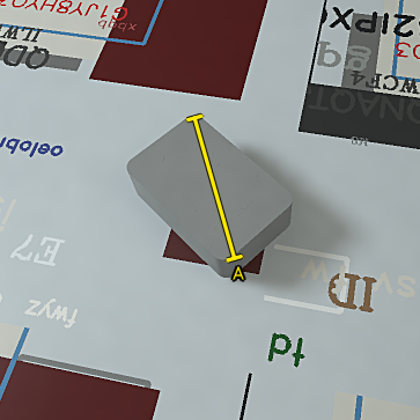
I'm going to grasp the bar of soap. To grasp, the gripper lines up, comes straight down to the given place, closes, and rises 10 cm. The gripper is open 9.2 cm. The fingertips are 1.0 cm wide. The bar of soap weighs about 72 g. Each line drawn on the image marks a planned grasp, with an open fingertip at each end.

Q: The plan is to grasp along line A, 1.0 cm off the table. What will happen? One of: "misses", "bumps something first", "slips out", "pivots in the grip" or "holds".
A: bumps something first
